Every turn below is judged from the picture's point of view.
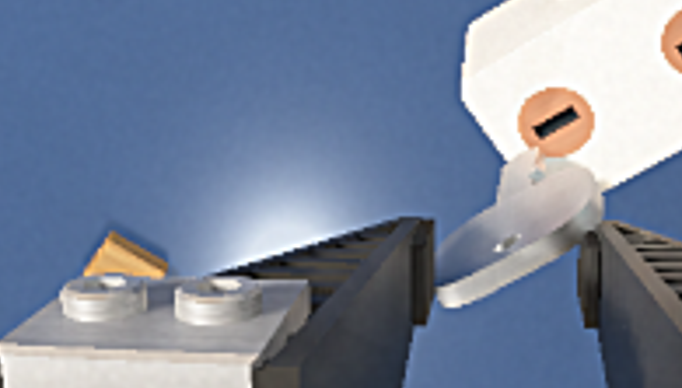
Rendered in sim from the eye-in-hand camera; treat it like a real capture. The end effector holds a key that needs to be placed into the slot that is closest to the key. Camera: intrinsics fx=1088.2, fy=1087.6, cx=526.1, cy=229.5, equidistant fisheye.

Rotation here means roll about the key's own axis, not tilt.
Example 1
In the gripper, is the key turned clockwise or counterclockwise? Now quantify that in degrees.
Counterclockwise, 31.0°
